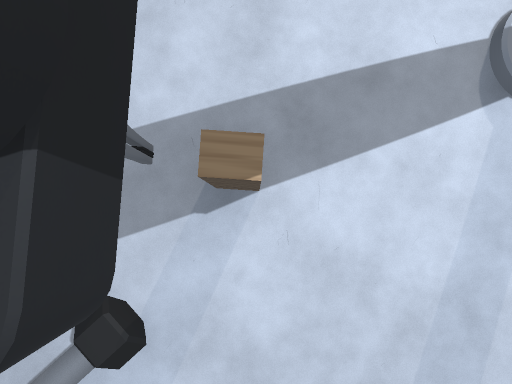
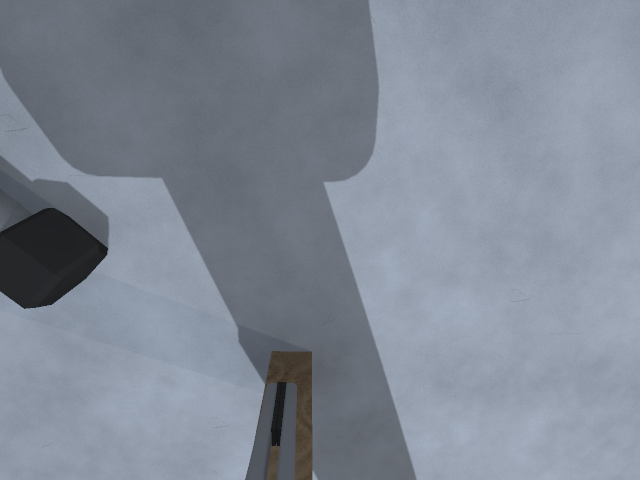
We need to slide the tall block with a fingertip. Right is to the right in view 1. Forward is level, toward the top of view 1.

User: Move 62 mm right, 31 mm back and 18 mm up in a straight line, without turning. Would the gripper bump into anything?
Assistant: Yes.
